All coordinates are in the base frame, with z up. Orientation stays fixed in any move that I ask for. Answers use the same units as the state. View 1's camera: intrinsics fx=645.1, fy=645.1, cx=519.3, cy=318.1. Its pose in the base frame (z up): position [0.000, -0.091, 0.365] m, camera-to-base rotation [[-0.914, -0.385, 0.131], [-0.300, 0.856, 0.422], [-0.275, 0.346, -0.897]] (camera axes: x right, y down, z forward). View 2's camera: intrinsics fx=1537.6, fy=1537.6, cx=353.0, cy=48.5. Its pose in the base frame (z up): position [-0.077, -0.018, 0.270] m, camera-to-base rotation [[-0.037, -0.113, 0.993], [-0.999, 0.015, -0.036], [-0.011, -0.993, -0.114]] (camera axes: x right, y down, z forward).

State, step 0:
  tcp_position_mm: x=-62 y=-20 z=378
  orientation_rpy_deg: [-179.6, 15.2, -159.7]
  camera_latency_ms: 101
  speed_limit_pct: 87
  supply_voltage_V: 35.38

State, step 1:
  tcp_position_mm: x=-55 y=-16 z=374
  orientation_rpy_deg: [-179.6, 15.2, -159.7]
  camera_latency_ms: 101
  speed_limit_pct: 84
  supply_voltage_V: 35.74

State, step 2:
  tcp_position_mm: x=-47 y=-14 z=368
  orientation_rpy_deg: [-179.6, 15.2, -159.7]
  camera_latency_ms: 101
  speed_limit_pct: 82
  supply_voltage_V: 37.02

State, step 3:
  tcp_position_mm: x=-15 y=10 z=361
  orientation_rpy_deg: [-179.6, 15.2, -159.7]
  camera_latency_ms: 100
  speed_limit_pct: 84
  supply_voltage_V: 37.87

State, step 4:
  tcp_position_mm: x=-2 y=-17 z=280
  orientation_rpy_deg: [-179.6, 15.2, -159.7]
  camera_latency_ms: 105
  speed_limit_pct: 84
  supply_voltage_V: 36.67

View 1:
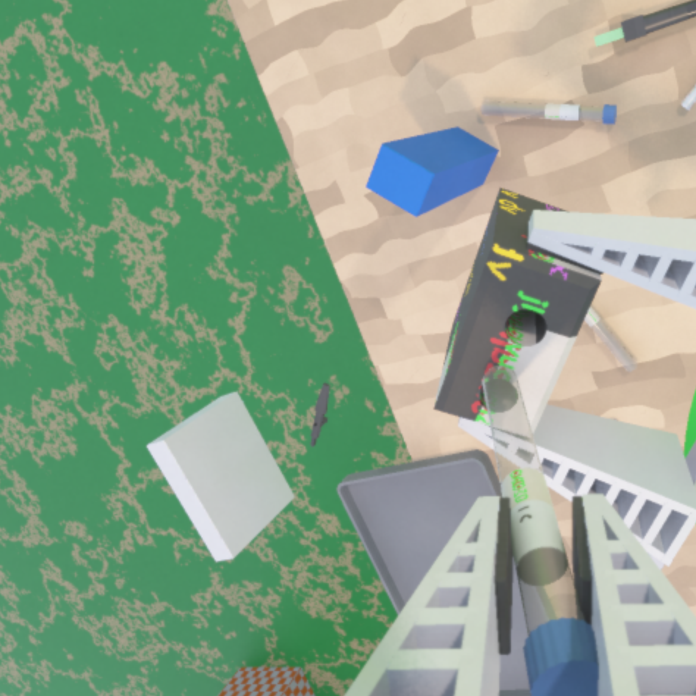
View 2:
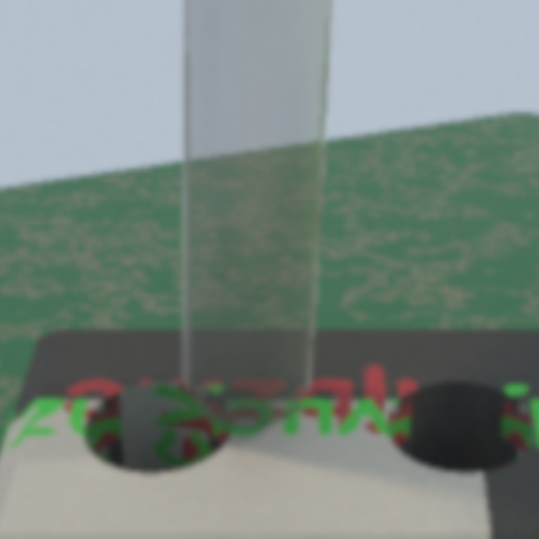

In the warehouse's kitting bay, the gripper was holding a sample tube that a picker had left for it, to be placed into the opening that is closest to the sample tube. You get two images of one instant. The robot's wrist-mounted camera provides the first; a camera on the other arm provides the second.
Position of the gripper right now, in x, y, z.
x=-2 y=-17 z=280
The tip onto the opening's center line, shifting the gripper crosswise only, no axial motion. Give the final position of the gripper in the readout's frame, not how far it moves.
x=-3 y=-11 z=280
